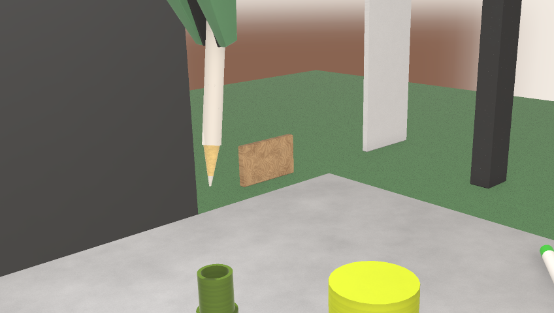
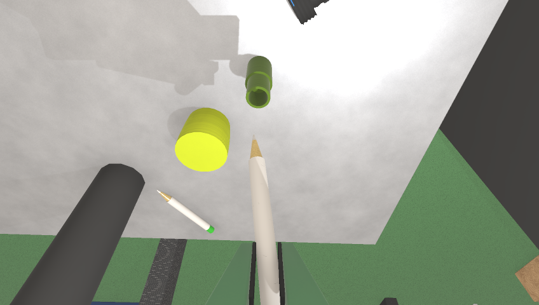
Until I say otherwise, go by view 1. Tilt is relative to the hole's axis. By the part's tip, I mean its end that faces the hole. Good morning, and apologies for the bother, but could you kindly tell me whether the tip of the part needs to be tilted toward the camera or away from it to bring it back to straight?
Away
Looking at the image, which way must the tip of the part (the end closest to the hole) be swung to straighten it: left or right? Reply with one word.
right
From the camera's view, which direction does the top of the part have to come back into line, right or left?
Left
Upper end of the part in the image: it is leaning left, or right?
right
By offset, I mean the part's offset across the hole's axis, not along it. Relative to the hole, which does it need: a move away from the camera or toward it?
away
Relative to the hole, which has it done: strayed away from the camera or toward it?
toward
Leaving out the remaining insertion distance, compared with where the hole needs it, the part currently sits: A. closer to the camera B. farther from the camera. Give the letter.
A
